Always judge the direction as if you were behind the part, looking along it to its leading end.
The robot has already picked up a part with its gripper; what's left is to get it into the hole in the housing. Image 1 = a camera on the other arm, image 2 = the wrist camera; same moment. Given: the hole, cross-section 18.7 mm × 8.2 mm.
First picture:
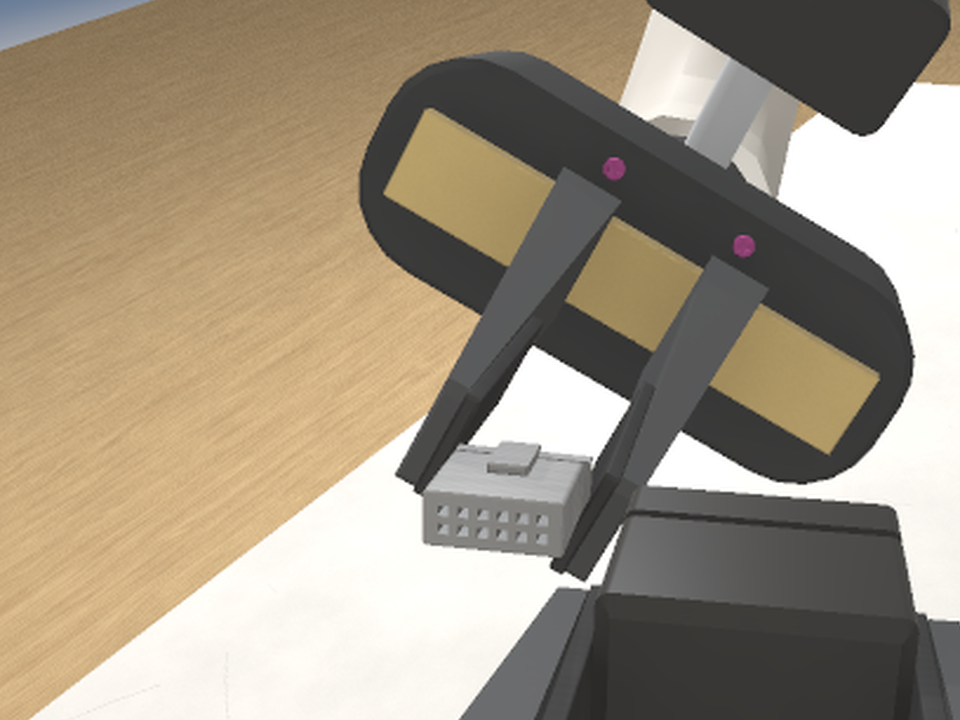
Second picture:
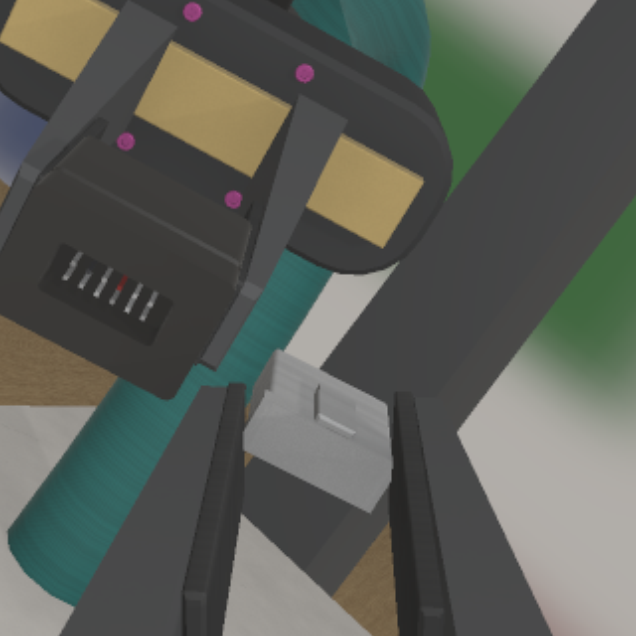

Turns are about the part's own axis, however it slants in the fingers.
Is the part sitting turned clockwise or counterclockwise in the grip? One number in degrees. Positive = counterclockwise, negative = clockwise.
-26.4
